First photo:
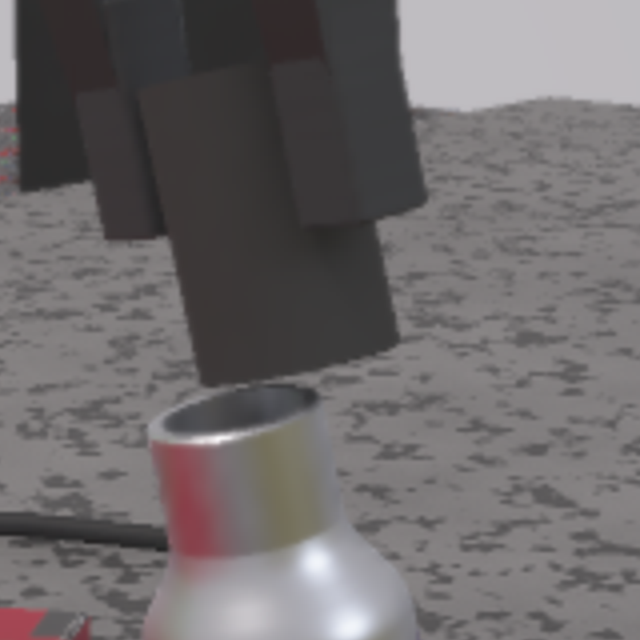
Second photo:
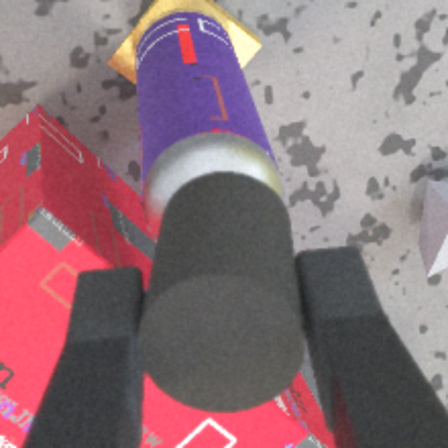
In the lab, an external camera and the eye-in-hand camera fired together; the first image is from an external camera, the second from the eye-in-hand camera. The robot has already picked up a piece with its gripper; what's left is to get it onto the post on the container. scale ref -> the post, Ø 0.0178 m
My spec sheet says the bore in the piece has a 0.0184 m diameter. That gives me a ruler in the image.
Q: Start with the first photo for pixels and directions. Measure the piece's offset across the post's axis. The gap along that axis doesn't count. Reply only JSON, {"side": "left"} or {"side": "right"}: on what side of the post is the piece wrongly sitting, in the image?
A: {"side": "right"}

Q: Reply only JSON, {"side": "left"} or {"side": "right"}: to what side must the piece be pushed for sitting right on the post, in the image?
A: {"side": "left"}

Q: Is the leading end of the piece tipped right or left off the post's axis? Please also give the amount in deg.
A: right, 1 degree

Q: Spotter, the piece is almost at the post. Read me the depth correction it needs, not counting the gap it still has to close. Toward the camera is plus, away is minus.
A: +6 mm

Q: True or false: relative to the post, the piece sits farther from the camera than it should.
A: True

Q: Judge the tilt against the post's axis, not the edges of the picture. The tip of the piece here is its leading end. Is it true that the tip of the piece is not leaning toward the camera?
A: No
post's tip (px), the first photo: (233, 411)
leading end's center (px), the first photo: (300, 364)
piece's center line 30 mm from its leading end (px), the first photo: (238, 76)
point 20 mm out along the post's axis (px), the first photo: (194, 216)
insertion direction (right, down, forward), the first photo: [0.20, 0.97, 0.16]
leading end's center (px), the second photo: (225, 229)
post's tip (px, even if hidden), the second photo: (228, 273)
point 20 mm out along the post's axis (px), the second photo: (244, 354)
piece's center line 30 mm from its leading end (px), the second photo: (220, 343)
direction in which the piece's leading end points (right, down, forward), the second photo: [0.05, -0.38, 0.92]
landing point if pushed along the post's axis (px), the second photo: (224, 223)
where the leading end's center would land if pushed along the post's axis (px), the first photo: (303, 380)
